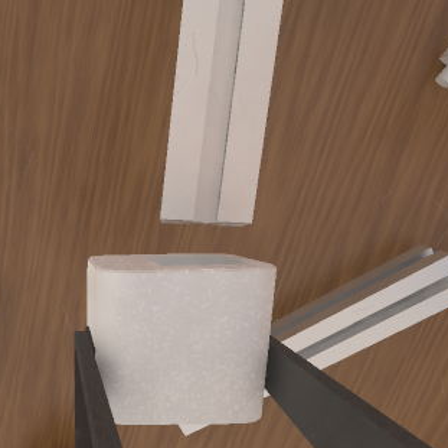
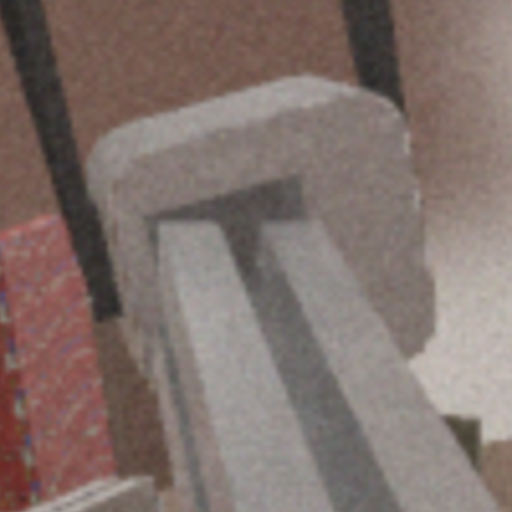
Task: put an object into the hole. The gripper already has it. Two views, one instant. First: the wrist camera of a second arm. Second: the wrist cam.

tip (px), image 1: x=202, y=223
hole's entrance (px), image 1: x=193, y=260
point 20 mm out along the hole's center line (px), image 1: x=198, y=175
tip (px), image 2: x=234, y=299
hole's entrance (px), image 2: x=237, y=271
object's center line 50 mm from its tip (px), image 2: x=279, y=419
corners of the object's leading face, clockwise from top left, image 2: x=159, y=223, x=318, y=221, x=307, y=374, x=154, y=375
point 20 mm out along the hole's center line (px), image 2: x=263, y=296
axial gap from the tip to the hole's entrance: 8.8 mm
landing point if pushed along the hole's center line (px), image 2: x=223, y=288
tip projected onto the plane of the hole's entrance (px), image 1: x=200, y=259
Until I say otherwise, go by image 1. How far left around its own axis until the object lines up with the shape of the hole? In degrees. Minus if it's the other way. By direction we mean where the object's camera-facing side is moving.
-14
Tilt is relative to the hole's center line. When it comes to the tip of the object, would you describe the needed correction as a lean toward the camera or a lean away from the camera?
Away
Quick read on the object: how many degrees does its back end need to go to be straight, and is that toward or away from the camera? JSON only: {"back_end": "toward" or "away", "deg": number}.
{"back_end": "toward", "deg": 5}
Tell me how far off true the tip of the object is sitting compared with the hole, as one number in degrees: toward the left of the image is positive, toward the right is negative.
3°
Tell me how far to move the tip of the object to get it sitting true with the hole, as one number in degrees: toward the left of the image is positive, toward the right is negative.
-3°
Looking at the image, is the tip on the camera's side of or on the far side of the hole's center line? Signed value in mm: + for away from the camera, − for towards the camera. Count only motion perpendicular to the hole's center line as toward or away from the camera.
2.3
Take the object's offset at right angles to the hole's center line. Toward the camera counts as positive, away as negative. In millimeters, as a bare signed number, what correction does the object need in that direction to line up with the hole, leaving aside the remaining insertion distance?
2.3
